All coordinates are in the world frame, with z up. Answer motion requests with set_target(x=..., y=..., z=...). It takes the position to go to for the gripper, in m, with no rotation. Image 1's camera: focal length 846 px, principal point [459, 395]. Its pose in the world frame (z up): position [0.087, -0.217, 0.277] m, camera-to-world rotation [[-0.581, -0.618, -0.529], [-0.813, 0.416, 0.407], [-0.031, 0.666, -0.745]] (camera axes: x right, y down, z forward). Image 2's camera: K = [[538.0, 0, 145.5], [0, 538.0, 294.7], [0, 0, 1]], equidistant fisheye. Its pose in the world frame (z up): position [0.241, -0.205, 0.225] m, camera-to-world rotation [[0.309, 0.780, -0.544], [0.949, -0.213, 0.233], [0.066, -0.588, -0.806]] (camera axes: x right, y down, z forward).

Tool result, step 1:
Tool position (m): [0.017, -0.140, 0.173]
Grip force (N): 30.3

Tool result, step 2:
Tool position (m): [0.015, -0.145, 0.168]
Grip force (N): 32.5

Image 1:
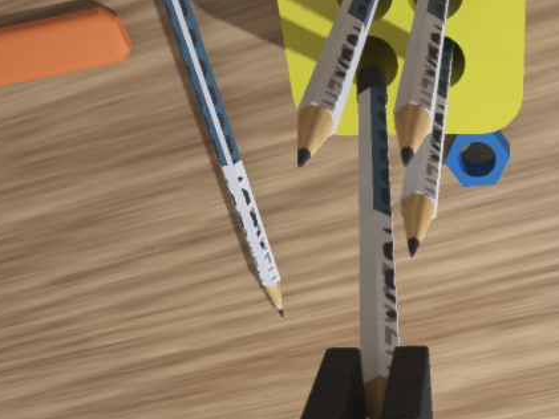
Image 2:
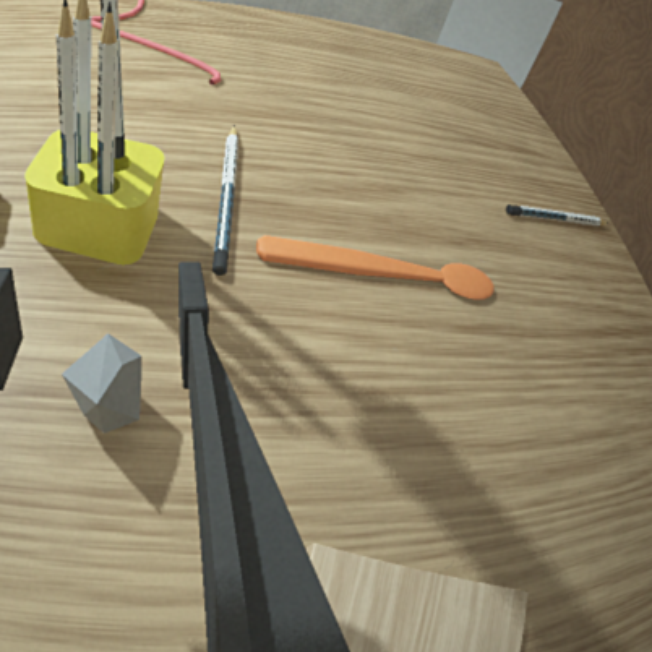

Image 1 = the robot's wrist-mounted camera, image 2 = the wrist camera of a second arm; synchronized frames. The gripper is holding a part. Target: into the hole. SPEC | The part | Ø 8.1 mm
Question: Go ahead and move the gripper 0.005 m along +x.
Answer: set_target(x=0.020, y=-0.145, z=0.168)

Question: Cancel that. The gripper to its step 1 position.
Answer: set_target(x=0.017, y=-0.140, z=0.173)
